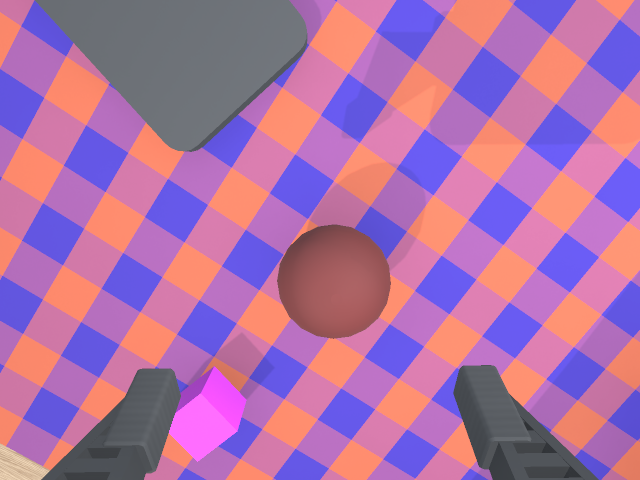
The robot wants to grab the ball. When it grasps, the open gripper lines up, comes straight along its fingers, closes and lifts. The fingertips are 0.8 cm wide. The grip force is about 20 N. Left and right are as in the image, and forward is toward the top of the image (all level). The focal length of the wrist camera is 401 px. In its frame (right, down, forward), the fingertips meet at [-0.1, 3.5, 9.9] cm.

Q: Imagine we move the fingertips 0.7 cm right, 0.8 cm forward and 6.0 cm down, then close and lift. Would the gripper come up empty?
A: No

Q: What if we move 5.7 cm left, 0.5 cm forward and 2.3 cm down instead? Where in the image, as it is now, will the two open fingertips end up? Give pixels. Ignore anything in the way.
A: [9, 328] and [239, 326]

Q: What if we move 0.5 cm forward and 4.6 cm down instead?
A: [222, 299] and [413, 297]

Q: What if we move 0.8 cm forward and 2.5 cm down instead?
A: [204, 315] and [428, 313]

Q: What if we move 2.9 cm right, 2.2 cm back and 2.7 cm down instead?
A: [300, 399] and [510, 397]

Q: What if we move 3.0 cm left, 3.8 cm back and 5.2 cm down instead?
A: [152, 400] and [327, 398]

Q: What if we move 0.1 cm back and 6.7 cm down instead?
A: [233, 296] and [399, 295]

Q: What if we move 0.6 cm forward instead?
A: [176, 359] and [457, 356]

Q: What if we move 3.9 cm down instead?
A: [217, 320] and [416, 318]
